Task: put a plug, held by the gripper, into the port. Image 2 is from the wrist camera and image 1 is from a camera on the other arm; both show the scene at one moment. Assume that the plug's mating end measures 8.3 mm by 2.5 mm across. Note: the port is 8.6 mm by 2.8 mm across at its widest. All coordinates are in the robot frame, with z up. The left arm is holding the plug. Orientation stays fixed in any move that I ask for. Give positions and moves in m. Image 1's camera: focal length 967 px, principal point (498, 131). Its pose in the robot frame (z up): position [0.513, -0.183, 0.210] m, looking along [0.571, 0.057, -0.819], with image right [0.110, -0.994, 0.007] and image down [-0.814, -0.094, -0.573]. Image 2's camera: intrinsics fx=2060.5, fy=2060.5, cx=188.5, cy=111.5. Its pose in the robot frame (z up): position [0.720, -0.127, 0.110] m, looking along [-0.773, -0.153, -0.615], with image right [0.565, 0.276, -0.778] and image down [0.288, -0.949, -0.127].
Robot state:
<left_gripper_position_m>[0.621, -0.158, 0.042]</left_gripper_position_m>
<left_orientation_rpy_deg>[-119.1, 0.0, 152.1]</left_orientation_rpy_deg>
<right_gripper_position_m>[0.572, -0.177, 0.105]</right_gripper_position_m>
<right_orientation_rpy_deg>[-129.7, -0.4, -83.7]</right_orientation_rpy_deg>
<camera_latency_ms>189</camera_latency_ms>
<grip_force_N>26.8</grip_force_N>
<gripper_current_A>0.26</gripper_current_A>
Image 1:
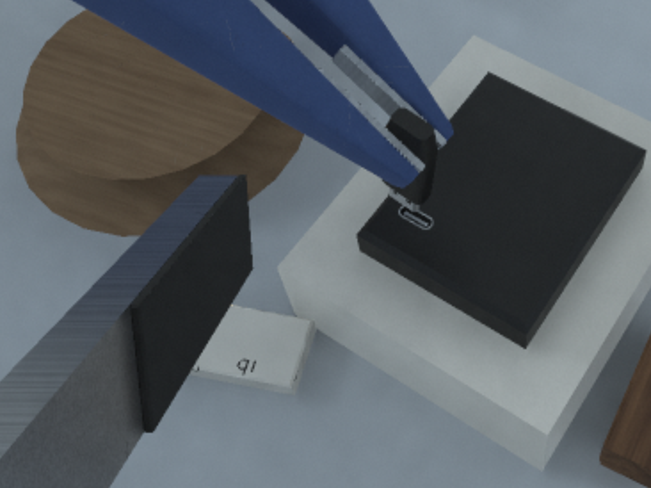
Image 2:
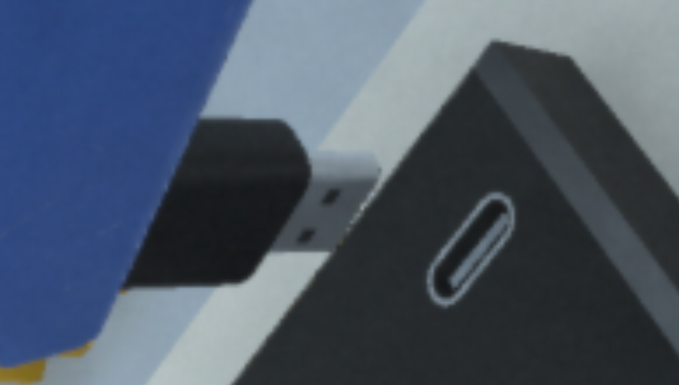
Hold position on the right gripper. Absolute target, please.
[0.572, -0.177, 0.105]
